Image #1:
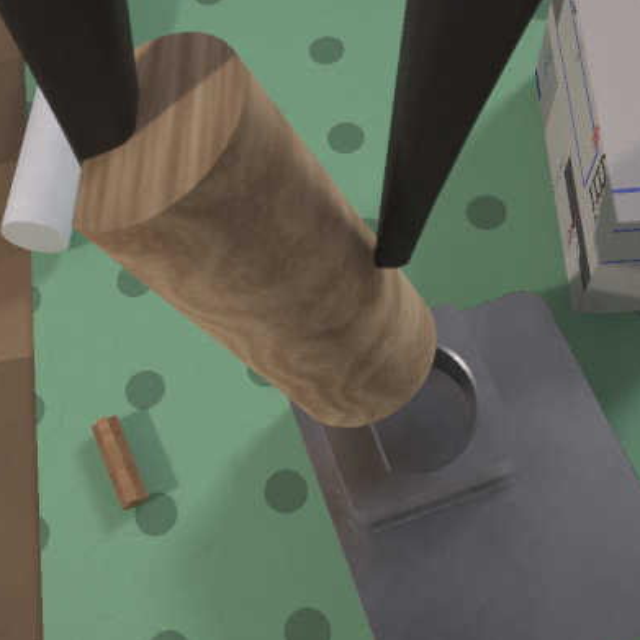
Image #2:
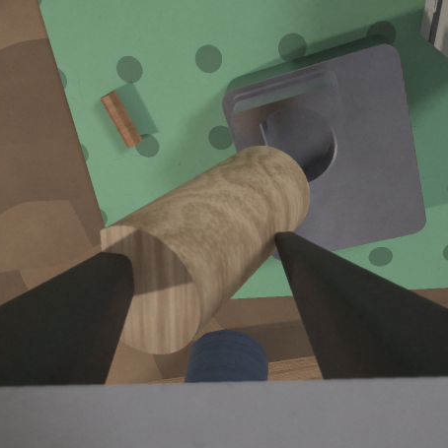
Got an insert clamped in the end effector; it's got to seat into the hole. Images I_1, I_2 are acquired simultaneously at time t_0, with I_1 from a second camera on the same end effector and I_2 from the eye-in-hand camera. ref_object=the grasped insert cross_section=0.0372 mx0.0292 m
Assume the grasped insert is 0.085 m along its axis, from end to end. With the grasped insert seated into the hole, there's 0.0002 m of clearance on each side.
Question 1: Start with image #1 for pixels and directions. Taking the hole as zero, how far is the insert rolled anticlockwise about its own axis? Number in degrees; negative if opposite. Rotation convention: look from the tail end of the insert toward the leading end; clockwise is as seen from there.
-18.2
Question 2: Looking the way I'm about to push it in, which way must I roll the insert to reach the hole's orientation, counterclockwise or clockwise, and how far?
Counterclockwise, 18.2°.
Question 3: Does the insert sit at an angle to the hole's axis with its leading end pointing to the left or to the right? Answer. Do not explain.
right
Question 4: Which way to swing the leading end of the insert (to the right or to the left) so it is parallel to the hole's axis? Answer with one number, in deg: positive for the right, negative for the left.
-20.5
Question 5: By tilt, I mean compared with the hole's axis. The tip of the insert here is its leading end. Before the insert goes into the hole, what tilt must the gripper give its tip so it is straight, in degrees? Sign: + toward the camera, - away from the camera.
-5.8°
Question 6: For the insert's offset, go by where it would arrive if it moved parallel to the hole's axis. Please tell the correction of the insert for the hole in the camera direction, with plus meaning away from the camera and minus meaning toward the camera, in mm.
+0.8 mm
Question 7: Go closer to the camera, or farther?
Farther.
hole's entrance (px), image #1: (407, 403)
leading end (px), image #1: (357, 349)
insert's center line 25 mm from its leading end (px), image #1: (310, 301)
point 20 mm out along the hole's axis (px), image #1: (407, 380)
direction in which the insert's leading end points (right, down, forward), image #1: [0.47, 0.45, 0.76]
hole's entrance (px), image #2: (293, 149)
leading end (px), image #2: (264, 192)
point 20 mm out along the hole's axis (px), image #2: (293, 166)
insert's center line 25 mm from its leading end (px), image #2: (236, 214)
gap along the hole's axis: 45.3 mm
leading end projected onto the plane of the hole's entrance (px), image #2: (268, 149)
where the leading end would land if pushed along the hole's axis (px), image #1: (364, 406)
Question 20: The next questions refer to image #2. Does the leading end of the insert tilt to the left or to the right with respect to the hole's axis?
right
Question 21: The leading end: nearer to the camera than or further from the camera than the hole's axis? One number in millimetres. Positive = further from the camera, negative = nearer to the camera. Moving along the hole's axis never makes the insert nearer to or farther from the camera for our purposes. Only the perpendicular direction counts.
0.4
